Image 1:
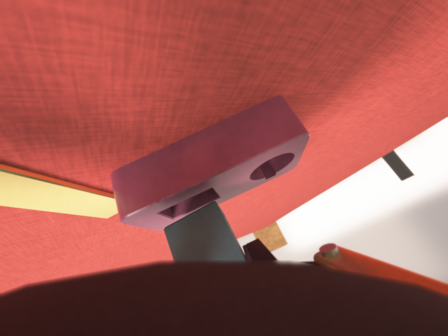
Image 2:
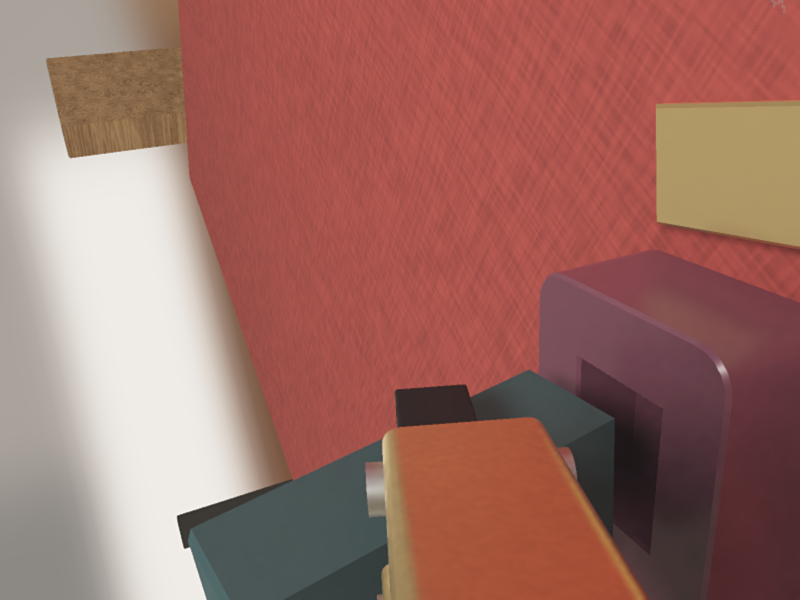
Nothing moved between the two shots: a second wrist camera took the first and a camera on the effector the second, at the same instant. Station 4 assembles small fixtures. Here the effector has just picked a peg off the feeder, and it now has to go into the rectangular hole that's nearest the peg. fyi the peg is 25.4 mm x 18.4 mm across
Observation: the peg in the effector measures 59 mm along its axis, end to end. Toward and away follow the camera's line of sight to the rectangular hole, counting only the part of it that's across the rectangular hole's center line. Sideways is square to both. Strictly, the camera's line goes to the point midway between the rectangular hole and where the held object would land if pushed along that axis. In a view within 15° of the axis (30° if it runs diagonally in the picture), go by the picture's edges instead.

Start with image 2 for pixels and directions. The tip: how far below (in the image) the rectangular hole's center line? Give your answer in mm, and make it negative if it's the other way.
-1.5
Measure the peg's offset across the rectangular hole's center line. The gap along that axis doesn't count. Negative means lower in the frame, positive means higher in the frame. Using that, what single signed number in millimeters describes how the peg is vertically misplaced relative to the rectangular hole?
+1.5 mm
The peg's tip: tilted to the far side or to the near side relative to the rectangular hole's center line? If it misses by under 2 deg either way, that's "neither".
far side
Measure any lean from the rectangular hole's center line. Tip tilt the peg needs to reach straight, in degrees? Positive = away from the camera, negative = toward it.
-2.7°
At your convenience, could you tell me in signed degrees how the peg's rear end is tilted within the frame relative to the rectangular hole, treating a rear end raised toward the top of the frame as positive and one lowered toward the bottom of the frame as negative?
-7.9°
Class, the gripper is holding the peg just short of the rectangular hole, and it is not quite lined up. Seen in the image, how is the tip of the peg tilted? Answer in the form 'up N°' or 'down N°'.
up 7.9°
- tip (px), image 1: (195, 218)
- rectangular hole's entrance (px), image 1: (191, 204)
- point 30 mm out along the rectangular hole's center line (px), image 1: (215, 268)
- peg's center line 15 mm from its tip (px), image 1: (208, 248)
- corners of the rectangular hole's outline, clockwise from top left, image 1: (158, 213), (212, 187), (219, 197), (174, 219)
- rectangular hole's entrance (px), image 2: (612, 452)
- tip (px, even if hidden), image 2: (574, 456)
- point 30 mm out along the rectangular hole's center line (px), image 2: (451, 510)
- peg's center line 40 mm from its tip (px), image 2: (361, 575)
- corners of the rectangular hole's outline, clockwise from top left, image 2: (578, 359), (659, 410), (647, 550), (574, 486)
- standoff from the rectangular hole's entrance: 6.7 mm
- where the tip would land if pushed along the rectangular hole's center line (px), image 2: (607, 444)
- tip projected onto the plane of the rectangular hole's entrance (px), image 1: (190, 206)
